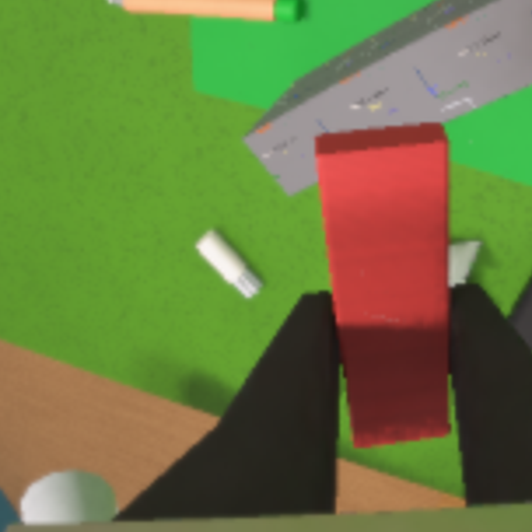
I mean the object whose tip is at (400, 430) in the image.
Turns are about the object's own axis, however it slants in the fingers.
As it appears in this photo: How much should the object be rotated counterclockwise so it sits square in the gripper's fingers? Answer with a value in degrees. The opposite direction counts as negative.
-6
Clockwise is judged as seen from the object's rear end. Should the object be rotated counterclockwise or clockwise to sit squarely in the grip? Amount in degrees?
Clockwise, 6°
